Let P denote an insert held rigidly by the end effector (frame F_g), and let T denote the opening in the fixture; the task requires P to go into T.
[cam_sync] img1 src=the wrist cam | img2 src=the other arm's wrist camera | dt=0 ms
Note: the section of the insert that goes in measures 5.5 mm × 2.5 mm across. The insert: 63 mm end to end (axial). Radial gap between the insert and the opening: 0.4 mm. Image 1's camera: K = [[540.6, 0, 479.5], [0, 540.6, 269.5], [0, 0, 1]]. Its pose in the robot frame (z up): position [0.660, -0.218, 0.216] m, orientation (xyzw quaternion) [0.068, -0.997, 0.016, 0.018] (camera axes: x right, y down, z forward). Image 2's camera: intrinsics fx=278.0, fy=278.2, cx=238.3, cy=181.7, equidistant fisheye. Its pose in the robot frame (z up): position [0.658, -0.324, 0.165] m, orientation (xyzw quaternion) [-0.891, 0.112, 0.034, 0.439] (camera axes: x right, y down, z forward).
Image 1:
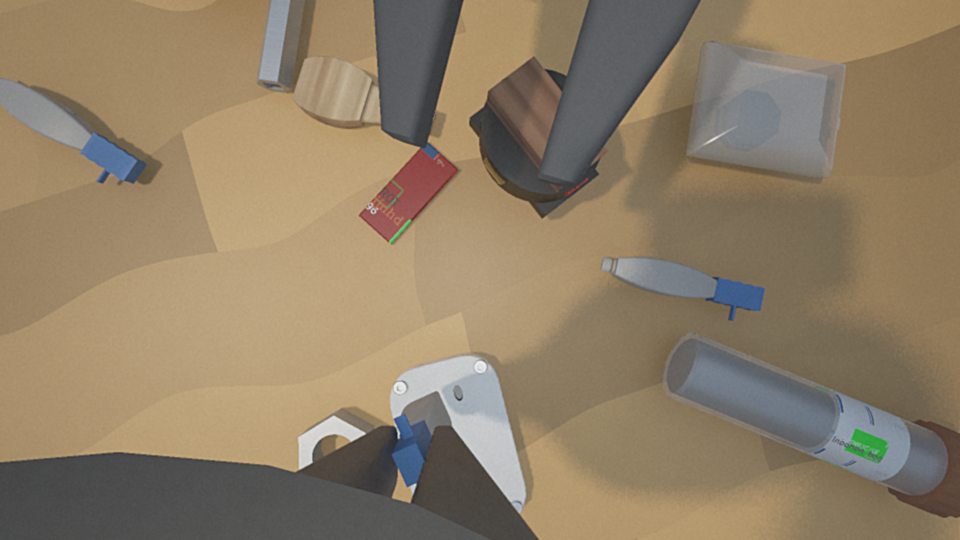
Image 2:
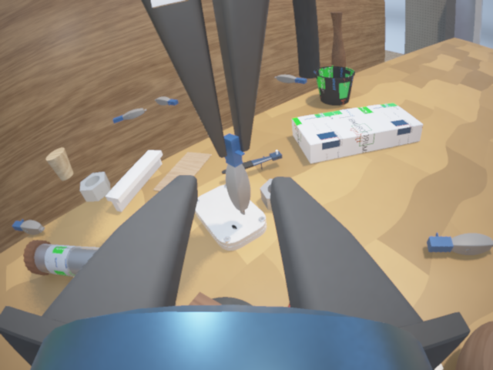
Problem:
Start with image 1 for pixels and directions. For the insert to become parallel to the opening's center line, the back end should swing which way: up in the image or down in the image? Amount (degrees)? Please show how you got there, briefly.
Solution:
Leading end at x=433, y=401
50 mm back along its center line: x=417, y=447
If it were straight, that would be at x=425, y=441
The difference has a component of 5.4 px down in the image
At about 3.78 px/mm, that's 5.4 / 3.78 = 1.4 mm
Its back end leans asin(1.4 / 50) = 2° that way, so its leading end points up in the image
Answer: Up, 2°
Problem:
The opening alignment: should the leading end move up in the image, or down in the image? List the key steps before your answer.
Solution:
Leading end at x=433, y=401, opening at x=458, y=393
Gap along the axis ≈ 10.4 mm
Pushed straight in, it lands at x=435, y=395
Its miss has a component of 2.5 px down in the image
Scale that way ≈ 2.66 px/mm
Offset = 2.5 / 2.66 = 0.9 mm
Answer: Up
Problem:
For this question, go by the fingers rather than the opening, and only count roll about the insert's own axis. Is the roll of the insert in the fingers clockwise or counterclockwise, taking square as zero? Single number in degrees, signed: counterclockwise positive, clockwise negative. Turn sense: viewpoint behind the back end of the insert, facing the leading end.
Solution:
24
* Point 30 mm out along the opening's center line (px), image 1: x=458, y=411
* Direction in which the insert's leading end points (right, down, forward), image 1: [0.00, 0.00, 1.00]
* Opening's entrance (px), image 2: x=234, y=227
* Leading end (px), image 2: x=242, y=213
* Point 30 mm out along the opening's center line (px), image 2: x=227, y=198
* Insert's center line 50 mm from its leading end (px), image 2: x=233, y=155
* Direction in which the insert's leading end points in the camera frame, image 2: [0.13, 0.80, 0.58]
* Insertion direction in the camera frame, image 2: [0.16, 0.77, 0.61]
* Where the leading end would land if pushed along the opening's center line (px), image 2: x=244, y=222
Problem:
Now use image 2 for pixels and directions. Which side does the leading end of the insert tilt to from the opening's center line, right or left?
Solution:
Left
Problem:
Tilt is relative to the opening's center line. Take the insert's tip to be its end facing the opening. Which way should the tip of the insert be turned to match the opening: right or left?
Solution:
Right
